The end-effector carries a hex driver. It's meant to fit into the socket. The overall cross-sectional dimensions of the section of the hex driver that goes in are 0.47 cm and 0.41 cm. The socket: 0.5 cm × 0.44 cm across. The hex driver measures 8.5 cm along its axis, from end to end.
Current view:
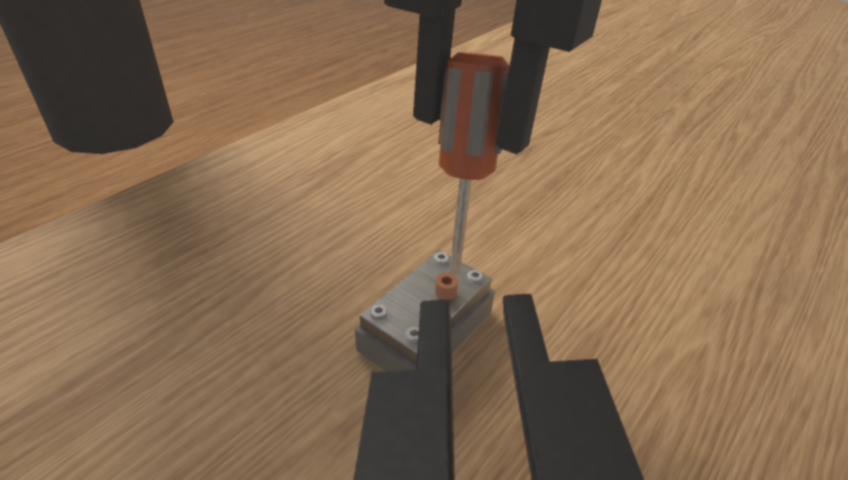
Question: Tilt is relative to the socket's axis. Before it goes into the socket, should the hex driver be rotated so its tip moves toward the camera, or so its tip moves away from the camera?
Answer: It should be rotated so its tip moves away from the camera.

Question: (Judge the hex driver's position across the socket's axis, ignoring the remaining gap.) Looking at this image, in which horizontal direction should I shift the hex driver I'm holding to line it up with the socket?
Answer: To the left.

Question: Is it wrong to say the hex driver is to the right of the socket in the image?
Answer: No

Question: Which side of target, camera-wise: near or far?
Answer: Near.

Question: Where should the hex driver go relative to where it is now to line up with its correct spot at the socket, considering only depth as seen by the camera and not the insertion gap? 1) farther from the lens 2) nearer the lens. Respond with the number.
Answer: 1
